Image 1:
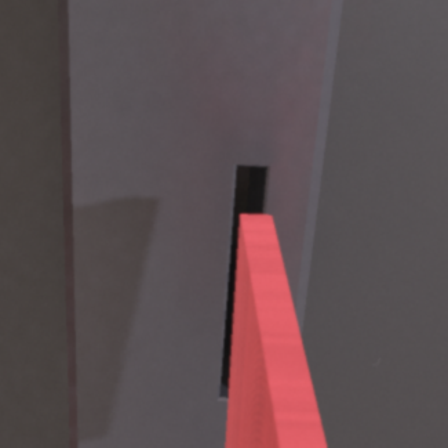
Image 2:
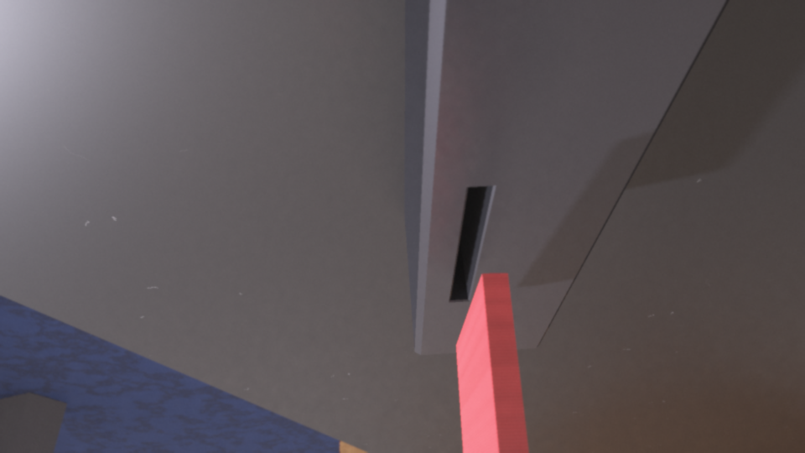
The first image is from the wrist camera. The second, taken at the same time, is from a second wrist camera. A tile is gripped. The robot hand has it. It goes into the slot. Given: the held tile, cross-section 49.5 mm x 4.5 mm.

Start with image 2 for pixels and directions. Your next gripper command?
Tilt the tile's back end 3 degrees right and 7 degrees to the near side, pivoting on its tip. Then push it straight in.
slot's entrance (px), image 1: (241, 292)
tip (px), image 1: (245, 357)
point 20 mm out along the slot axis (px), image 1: (246, 379)
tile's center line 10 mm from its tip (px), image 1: (251, 400)
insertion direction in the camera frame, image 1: [0.09, -0.44, 0.89]
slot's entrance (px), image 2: (468, 253)
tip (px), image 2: (477, 315)
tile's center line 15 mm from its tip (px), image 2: (483, 386)
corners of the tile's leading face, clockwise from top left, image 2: (481, 272), (507, 272), (473, 344), (456, 344)
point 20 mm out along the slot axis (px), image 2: (480, 335)
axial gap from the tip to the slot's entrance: 15.4 mm
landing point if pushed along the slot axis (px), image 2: (468, 254)
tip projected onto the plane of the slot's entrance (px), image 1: (242, 291)
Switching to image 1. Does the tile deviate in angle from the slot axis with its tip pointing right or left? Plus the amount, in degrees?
left, 3 degrees
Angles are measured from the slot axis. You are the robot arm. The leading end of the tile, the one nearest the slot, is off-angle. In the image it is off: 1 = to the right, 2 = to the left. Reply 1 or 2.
2
